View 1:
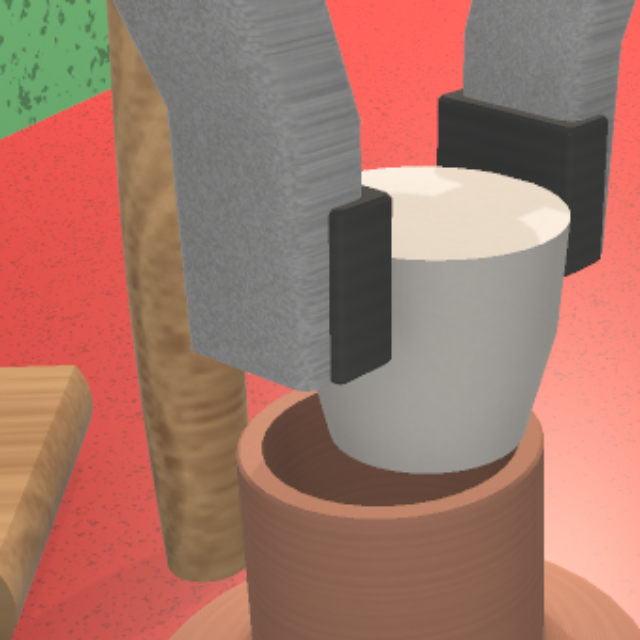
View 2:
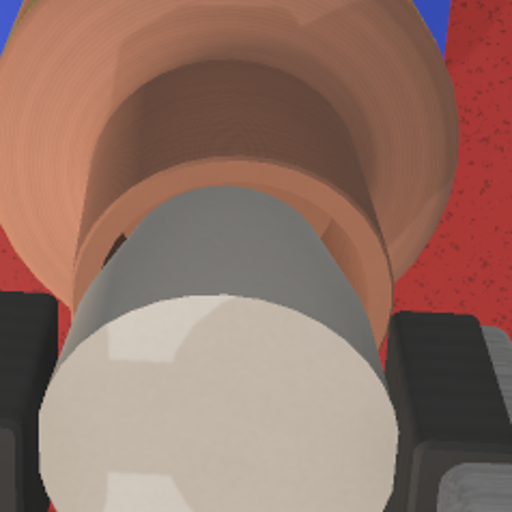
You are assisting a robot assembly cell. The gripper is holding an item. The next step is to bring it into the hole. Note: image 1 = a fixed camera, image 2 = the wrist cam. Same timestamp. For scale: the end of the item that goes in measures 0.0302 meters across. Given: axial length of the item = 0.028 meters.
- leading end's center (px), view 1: (427, 427)
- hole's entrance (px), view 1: (392, 437)
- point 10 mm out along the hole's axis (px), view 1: (389, 365)
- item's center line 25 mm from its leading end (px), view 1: (430, 233)
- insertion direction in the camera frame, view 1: [-0.03, 0.91, 0.41]
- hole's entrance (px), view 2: (232, 303)
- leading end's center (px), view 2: (225, 279)
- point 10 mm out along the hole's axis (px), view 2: (236, 357)
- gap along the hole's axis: 2.5 mm
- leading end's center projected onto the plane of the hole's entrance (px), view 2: (224, 267)
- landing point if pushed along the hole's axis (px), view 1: (428, 445)
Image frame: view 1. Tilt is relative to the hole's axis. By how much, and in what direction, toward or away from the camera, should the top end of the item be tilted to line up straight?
2° toward the camera
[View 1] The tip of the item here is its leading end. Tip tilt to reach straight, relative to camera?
2° away from the camera.
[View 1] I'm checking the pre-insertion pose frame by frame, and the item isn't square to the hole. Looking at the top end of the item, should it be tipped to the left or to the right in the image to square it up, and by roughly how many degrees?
To the left, about 2°
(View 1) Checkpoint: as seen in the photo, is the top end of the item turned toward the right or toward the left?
right
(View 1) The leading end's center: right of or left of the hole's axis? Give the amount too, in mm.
right, 4.3 mm
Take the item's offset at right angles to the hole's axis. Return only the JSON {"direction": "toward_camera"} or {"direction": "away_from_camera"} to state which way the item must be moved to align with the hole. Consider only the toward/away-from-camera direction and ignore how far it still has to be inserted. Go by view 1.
{"direction": "away_from_camera"}
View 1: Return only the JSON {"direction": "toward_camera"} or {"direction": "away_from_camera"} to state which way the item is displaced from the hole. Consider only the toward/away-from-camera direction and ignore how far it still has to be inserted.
{"direction": "toward_camera"}
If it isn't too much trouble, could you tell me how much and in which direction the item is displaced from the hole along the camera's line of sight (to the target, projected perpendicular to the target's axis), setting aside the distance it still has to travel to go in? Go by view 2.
4.9 mm toward the camera
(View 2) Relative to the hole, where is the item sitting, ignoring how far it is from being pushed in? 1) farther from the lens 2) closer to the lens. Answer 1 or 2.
2
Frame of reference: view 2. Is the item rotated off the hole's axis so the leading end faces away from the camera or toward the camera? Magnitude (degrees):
0 degrees
